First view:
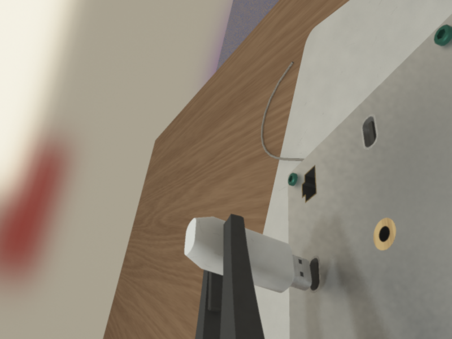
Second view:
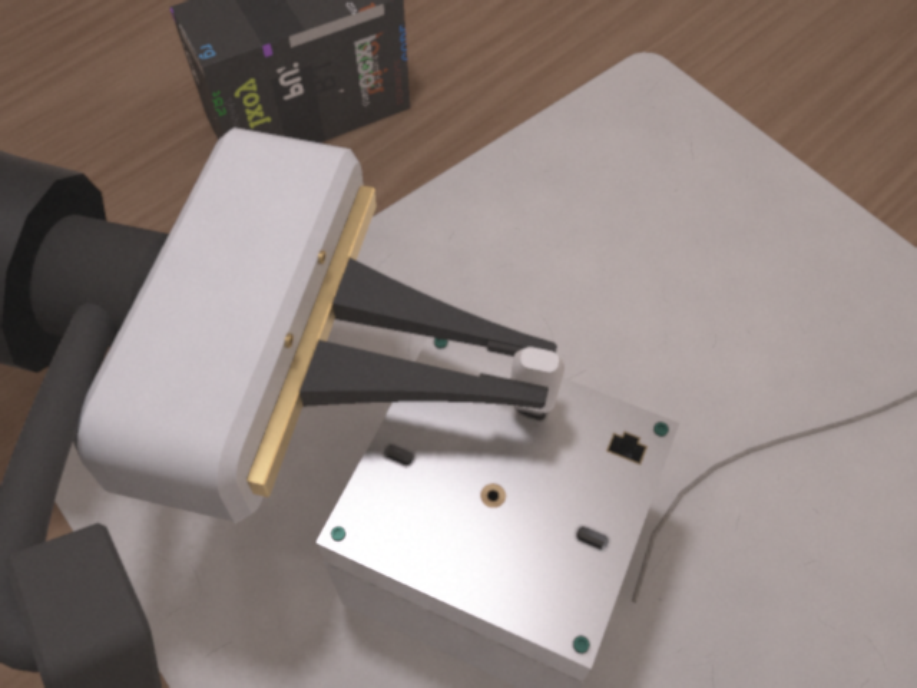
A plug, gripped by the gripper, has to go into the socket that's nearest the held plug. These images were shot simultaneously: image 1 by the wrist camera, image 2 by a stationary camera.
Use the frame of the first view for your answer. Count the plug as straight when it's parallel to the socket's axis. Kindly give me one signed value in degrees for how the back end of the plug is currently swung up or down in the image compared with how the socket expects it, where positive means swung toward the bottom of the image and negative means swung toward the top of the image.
-4.7°
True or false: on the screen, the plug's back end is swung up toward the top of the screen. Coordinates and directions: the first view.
True
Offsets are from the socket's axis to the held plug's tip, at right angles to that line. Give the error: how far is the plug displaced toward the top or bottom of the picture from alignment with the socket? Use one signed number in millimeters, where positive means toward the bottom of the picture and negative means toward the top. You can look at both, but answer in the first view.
+1 mm
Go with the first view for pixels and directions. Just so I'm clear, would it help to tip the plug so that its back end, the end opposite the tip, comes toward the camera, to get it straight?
No
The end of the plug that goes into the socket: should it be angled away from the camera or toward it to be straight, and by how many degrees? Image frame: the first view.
Toward the camera, 4.6°
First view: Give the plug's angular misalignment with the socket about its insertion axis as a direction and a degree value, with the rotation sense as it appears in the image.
anticlockwise 11.3 deg
